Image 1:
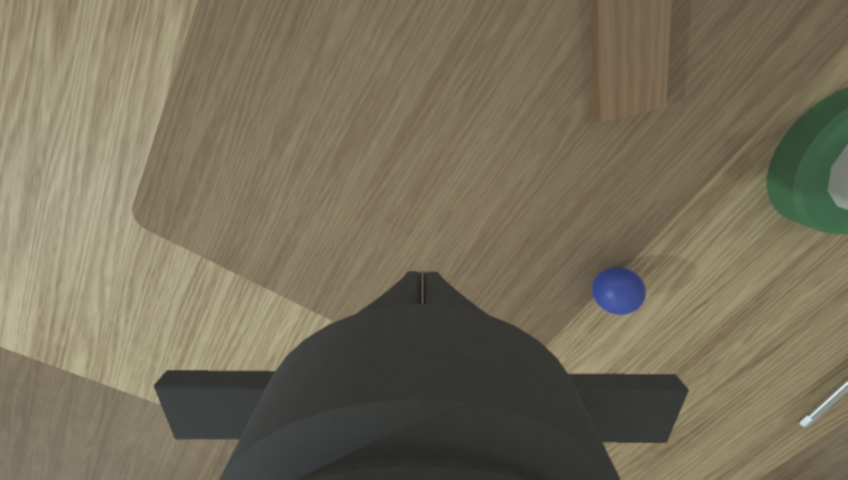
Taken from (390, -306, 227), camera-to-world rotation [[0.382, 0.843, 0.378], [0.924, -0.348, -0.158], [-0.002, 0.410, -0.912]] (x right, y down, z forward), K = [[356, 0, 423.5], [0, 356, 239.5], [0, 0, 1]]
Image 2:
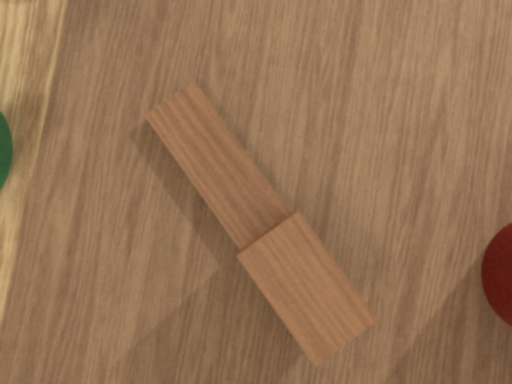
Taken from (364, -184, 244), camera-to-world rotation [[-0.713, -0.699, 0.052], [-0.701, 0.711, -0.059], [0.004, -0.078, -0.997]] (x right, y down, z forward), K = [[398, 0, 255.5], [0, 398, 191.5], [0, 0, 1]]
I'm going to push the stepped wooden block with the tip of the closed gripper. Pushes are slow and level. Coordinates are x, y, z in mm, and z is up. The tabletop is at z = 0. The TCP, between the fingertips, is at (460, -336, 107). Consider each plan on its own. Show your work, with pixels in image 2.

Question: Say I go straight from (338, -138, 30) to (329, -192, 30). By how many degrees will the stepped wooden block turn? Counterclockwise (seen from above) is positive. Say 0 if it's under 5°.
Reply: Center of mass: (281, 253)
Path: (227, 320) to (310, 259)
Looking along the push, its line passes 11 mm right of the center of mass.
Pushing on the right turns it counterclockwise.
Answer: 11

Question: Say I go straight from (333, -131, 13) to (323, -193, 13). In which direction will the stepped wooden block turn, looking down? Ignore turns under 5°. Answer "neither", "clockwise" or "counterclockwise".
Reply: Center of mass: (281, 253)
Path: (227, 328) to (316, 262)
Looking along the push, its line passes 17 mm right of the center of mass.
Pushing on the right turns it counterclockwise.
Answer: counterclockwise

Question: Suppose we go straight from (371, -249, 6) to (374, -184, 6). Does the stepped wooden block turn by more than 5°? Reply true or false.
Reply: Center of mass: (281, 253)
Path: (321, 138) to (242, 211)
Looking along the push, its line passes 32 mm right of the center of mass.
Pushing on the right turns it counterclockwise.
Answer: true
